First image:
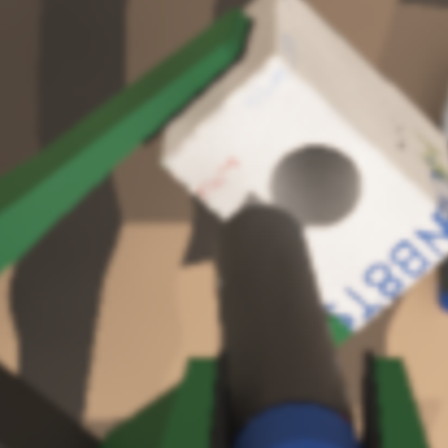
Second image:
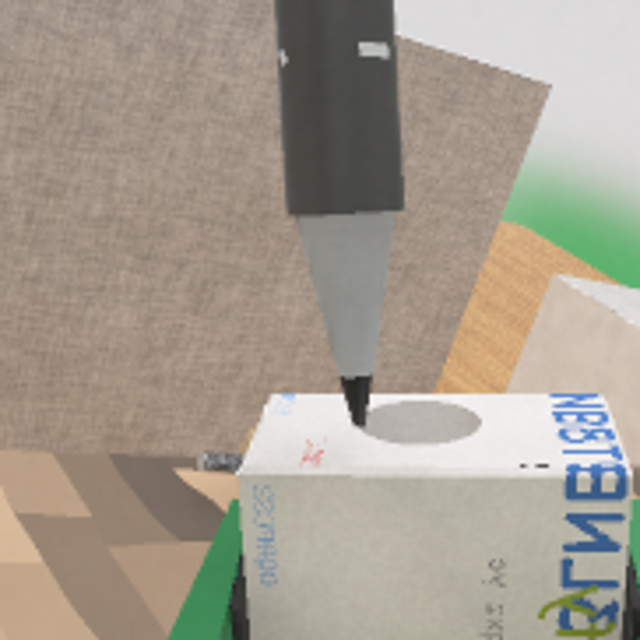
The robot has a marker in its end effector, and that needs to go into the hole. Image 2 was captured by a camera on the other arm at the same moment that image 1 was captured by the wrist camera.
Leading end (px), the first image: [251, 195]
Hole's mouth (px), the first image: [315, 186]
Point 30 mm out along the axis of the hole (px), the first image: [318, 278]
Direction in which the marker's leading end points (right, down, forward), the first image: [-0.10, -0.34, 0.94]
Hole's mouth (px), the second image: [419, 421]
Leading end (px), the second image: [359, 426]
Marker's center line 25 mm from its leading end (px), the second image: [346, 219]
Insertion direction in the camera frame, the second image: [0.00, 0.94, 0.34]
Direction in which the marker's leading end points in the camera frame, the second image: [0.05, 0.98, 0.18]
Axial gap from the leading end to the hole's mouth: 2.3 mm
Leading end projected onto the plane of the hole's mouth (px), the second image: [359, 444]
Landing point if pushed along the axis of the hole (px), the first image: [252, 189]
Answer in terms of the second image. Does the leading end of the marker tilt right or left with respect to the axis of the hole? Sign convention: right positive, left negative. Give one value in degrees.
+3
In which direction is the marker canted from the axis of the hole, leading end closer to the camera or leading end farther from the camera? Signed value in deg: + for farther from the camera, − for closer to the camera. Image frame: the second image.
-10
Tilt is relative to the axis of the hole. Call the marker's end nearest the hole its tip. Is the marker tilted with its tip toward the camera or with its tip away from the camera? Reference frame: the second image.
It's tilted 10° with its tip toward the camera.
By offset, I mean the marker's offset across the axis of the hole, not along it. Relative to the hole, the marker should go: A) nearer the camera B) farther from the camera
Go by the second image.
B
